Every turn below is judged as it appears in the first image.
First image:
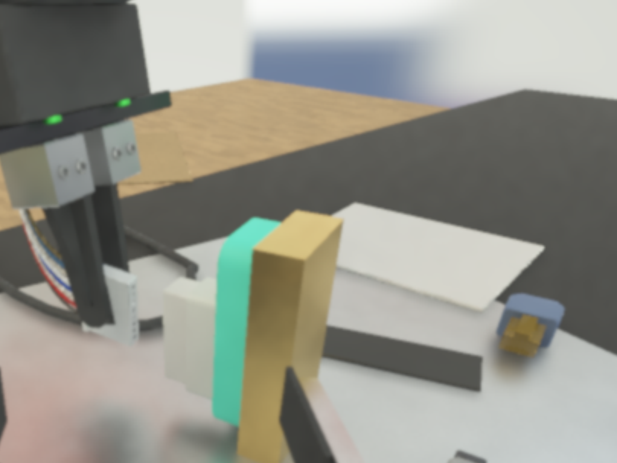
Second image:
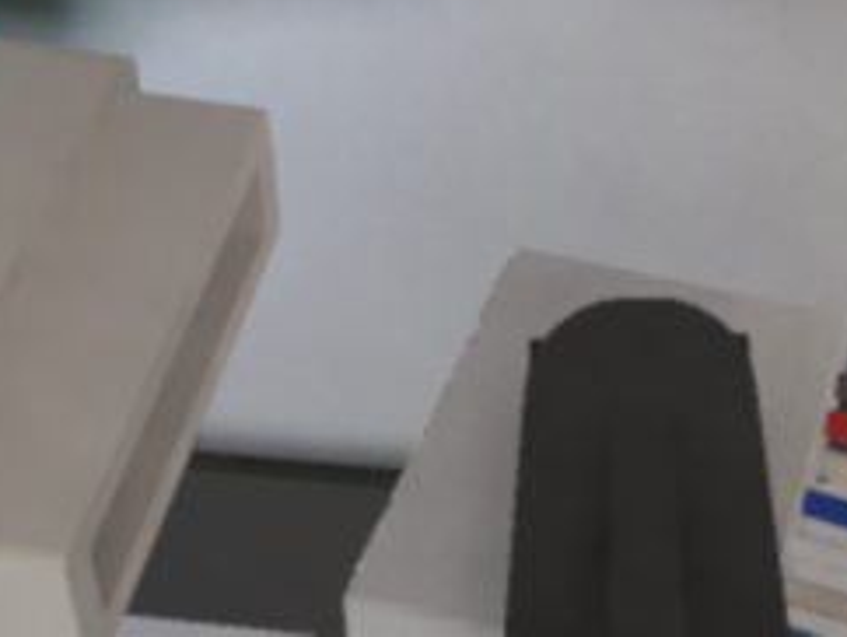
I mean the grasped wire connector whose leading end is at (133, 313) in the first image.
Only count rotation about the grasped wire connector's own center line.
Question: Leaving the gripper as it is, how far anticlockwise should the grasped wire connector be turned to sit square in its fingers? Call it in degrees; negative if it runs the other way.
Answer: -9.5
